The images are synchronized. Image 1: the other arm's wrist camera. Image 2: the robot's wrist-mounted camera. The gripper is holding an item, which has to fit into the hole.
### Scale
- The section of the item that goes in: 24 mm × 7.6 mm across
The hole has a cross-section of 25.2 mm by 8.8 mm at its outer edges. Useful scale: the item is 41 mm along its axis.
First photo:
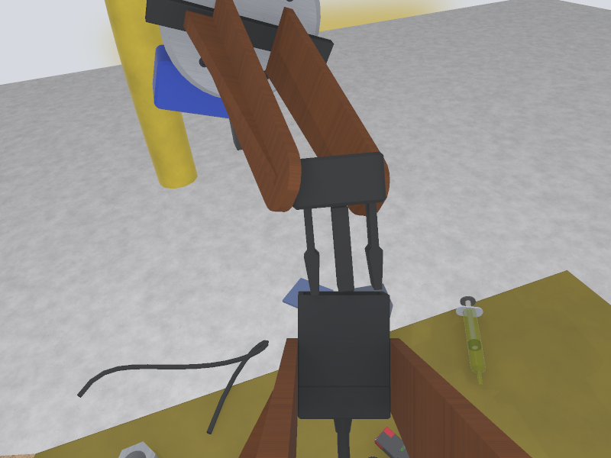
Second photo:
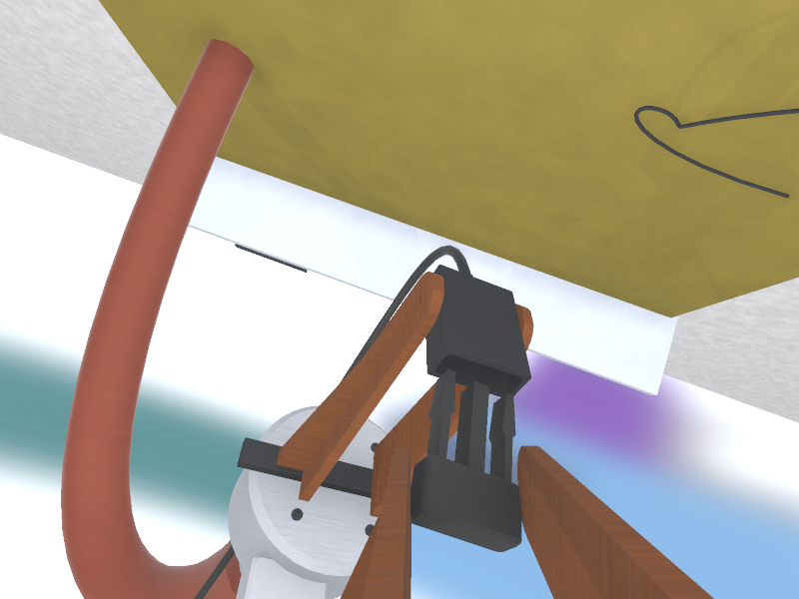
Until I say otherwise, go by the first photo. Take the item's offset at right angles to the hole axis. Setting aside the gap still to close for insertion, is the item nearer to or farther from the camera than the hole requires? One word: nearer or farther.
nearer

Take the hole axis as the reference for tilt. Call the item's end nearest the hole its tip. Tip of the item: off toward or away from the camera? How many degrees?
Away, 10°

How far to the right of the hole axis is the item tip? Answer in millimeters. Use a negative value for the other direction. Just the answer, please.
1.0

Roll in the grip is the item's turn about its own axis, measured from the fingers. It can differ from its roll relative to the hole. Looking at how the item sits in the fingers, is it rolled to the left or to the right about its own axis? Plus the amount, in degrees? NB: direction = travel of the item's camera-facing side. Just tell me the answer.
Left, 27°
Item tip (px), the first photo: (345, 289)
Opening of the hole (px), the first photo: (342, 293)
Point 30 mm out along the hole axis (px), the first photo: (341, 200)
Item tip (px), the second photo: (475, 388)
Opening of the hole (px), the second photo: (479, 375)
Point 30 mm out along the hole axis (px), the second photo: (491, 469)
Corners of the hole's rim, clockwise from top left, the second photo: (448, 353), (525, 378), (508, 395), (433, 372)
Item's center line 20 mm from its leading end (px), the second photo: (470, 452)
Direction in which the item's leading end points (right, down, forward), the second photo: [0.16, -0.74, 0.66]
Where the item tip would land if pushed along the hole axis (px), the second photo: (474, 383)
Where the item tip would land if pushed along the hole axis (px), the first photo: (345, 294)

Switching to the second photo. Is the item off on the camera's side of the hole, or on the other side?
the other side

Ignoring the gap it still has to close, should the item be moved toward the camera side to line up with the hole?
Yes
